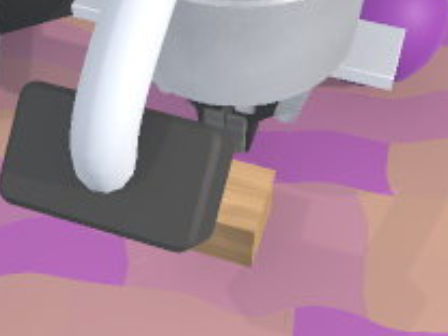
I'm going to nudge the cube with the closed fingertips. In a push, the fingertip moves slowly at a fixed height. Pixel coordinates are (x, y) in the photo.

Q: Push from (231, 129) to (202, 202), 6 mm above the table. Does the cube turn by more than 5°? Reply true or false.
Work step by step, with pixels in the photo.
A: In the photo, it goes mostly down.
The center of mass is at (228, 210). Projected to the push's height, it's at (227, 220).
The push's line passes left of the center of mass.
Pushing down, left of the center of mass, turns it counterclockwise.
Answer: true
